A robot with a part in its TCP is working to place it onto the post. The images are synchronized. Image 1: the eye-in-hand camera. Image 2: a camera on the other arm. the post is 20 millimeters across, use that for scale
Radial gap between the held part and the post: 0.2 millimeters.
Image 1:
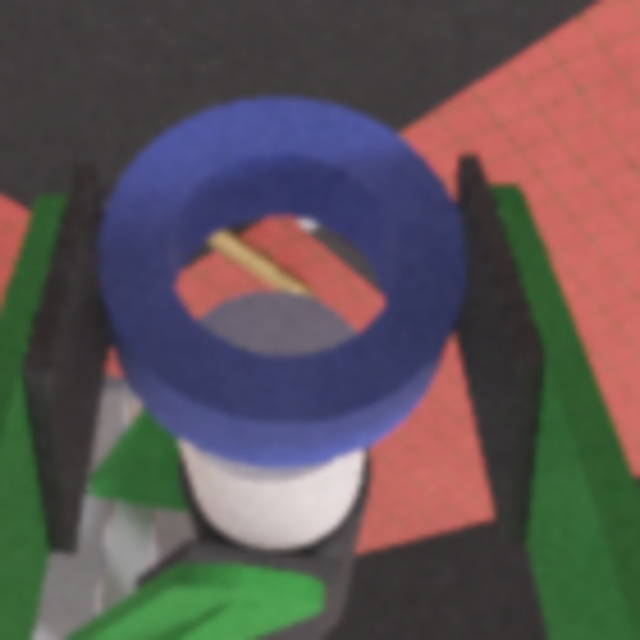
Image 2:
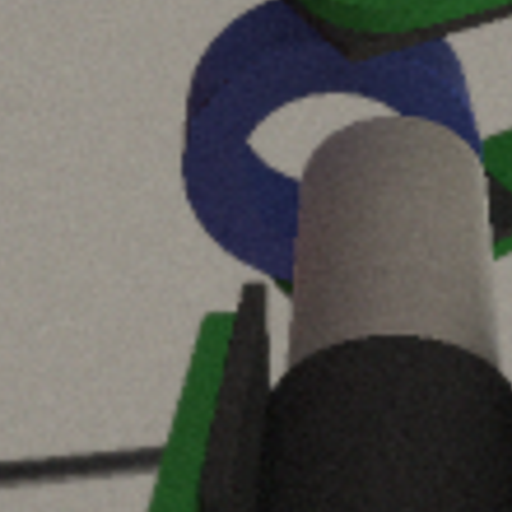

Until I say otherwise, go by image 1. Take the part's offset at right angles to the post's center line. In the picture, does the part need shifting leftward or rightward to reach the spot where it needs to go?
It needs shifting leftward.

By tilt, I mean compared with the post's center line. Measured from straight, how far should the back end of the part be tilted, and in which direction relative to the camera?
4°, toward the camera

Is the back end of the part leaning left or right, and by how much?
Right, 3°

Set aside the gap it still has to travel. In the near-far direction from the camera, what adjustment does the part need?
Move it nearer the camera.
